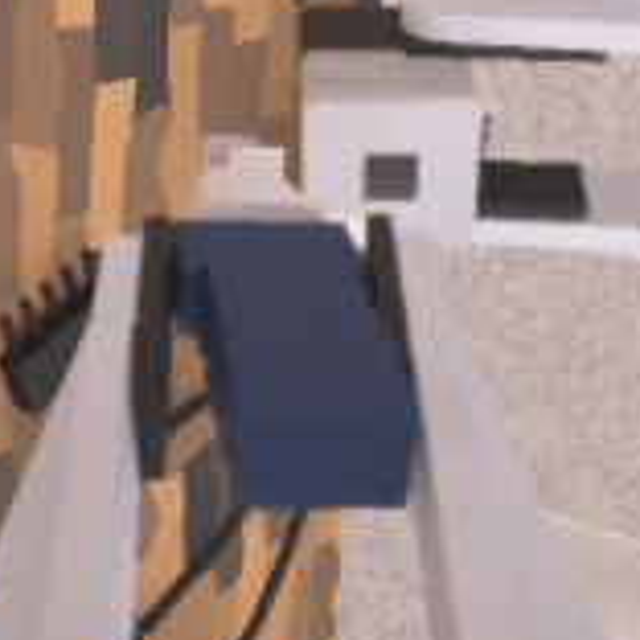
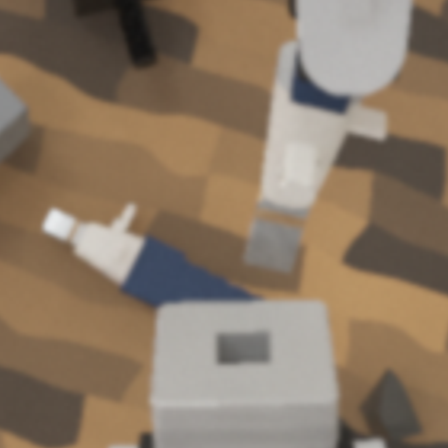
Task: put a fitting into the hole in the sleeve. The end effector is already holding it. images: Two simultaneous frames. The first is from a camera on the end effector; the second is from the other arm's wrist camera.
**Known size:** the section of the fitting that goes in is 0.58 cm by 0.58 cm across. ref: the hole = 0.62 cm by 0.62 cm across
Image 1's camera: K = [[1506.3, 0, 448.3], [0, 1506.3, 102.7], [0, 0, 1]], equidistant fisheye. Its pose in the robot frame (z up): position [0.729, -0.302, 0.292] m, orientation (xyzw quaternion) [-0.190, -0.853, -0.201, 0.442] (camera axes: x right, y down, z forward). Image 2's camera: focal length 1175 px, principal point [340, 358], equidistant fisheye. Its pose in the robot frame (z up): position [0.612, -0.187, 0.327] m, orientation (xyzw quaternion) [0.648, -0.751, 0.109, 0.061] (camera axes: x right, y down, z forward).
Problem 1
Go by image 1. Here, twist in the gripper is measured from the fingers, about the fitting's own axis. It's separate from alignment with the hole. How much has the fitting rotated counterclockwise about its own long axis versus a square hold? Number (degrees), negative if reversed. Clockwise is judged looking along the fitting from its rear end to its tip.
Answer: -5
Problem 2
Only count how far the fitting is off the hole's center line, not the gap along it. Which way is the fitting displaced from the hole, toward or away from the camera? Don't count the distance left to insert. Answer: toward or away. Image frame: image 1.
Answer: toward
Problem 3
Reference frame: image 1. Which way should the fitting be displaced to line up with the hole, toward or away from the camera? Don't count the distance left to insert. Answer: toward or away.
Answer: away
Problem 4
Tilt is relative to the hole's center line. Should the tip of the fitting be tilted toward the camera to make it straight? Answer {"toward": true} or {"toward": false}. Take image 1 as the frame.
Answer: {"toward": true}
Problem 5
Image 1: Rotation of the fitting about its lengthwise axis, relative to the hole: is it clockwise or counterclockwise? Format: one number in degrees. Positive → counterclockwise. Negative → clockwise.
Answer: -6
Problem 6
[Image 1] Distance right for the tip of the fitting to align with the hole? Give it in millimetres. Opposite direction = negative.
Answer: 18.2
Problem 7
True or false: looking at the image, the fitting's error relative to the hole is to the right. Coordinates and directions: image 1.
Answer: False
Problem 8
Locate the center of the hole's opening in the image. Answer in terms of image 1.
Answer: [391, 177]
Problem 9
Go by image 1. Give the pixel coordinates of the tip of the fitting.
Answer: [227, 160]
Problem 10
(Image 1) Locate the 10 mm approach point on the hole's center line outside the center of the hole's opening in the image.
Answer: [398, 227]
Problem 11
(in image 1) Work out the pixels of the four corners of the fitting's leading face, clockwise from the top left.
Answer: [203, 134], [255, 136], [252, 185], [200, 184]
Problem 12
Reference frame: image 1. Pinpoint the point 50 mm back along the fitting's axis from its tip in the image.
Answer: [295, 364]
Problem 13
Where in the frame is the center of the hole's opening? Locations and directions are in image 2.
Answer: [243, 347]
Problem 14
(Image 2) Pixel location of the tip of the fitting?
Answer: [268, 255]
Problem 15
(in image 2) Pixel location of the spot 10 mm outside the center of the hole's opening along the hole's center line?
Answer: [241, 270]
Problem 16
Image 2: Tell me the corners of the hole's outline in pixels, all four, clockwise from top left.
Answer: [215, 332], [270, 331], [272, 363], [215, 364]
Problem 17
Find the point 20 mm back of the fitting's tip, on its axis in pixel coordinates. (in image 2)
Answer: [307, 119]
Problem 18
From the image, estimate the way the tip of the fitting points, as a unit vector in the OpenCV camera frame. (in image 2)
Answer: [-0.26, 0.72, 0.64]
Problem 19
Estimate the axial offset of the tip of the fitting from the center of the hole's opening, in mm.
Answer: 1.2 mm
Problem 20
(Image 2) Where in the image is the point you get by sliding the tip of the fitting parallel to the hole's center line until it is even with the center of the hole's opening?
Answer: [269, 263]
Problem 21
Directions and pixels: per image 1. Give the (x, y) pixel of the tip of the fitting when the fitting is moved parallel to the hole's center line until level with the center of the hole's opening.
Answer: [228, 154]
